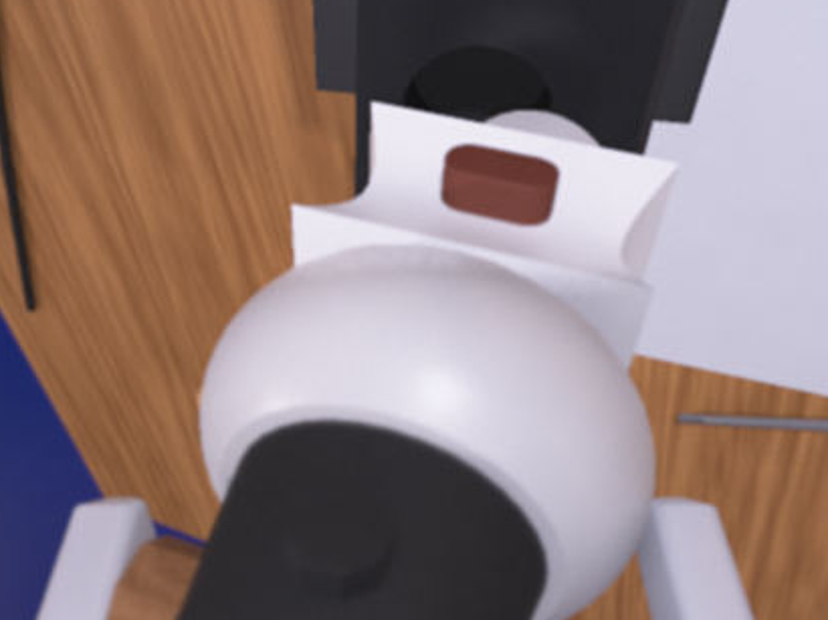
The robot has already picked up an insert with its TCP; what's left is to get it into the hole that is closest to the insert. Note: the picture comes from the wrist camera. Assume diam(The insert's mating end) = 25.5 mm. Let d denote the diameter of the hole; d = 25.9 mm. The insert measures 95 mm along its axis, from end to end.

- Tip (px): [533, 183]
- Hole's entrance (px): [476, 122]
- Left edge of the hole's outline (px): [399, 122]
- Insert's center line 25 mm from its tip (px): [495, 273]
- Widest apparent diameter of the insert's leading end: 153 px
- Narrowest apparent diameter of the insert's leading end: 134 px
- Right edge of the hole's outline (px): [554, 122]
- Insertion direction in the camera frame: [0.11, -0.69, 0.72]
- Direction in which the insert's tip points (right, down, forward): [0.32, -0.66, 0.68]
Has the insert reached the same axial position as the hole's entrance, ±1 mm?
No
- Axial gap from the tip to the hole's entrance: 12.7 mm
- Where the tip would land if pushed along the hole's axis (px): [532, 144]
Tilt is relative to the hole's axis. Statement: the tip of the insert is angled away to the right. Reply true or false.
true
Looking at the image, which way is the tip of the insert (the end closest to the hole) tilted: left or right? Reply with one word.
right
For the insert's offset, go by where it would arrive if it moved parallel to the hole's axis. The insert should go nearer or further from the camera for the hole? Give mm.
Nearer, 4.0 mm.
